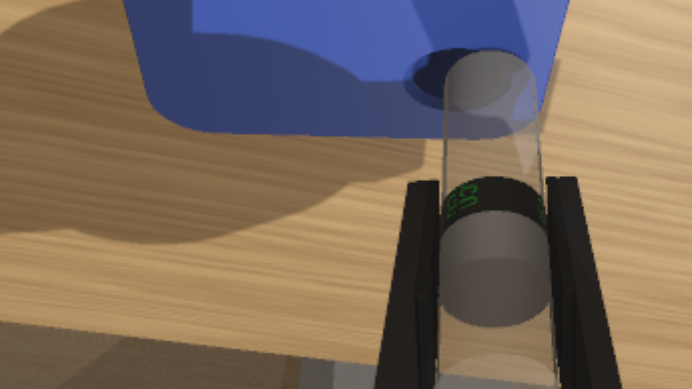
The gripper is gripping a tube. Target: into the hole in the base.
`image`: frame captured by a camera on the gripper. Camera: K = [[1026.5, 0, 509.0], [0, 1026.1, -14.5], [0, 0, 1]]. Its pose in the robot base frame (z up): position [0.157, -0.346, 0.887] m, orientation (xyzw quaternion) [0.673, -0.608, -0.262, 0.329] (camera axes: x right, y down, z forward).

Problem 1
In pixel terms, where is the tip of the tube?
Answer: (490, 81)
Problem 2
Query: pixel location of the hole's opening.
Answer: (457, 81)
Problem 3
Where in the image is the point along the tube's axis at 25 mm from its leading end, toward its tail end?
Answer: (492, 186)
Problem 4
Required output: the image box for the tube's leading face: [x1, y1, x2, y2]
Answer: [449, 50, 530, 111]
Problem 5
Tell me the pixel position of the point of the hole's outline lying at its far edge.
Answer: (459, 106)
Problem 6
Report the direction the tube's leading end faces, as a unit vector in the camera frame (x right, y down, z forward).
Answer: [-0.03, -0.60, 0.80]
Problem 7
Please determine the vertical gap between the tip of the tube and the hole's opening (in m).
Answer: 0.0024
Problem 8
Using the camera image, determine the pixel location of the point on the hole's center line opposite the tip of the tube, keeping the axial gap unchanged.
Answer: (458, 92)
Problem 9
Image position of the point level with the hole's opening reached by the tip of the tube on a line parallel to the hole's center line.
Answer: (489, 70)
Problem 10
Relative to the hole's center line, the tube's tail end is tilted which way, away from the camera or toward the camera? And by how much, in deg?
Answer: 13 degrees toward
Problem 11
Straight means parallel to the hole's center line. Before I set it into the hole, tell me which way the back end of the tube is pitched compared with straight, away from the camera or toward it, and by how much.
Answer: Toward the camera by 13°
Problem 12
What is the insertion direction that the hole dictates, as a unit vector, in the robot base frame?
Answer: [0.00, 0.00, -1.00]
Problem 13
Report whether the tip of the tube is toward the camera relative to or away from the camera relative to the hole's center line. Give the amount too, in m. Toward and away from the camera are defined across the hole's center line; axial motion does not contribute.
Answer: 0.0030 m toward
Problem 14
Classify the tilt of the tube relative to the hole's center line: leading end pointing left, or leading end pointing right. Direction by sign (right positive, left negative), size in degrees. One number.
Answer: 1
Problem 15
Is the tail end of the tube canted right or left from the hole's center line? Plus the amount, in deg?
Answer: 1 degree left
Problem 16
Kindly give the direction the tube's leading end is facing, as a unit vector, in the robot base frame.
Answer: [-0.22, -0.04, -0.97]
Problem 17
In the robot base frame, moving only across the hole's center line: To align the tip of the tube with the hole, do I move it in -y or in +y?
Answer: +y
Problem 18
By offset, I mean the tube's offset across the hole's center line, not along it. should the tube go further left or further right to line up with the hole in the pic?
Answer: further left
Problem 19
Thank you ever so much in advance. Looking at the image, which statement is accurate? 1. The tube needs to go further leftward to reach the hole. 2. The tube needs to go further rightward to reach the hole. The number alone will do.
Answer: 1
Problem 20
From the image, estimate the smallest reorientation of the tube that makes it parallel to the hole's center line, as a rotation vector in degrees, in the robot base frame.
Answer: [2, -13, 0]
